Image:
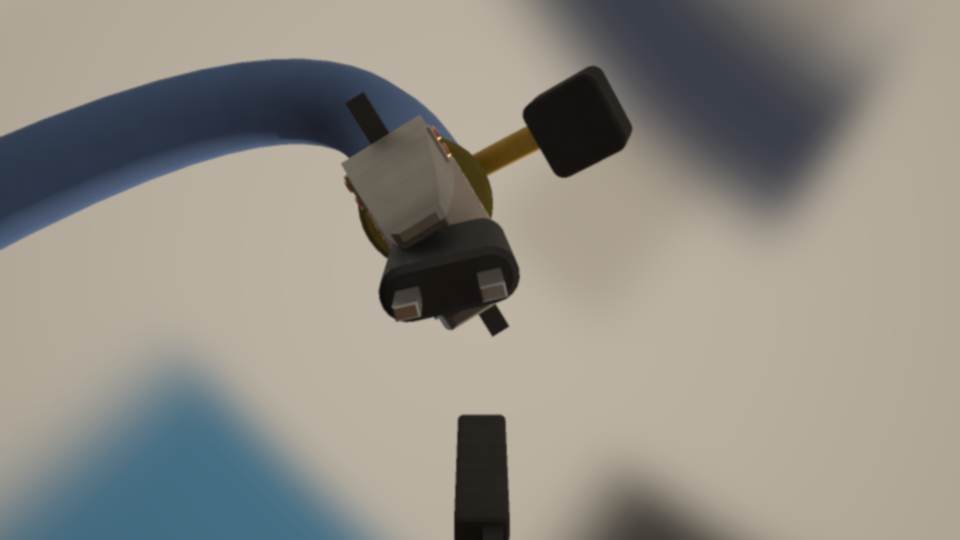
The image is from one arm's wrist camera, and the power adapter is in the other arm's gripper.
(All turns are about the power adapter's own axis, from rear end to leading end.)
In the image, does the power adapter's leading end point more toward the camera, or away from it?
Toward
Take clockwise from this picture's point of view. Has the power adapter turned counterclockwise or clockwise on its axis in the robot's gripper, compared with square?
Clockwise
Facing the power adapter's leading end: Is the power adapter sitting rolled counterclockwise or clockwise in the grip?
Clockwise
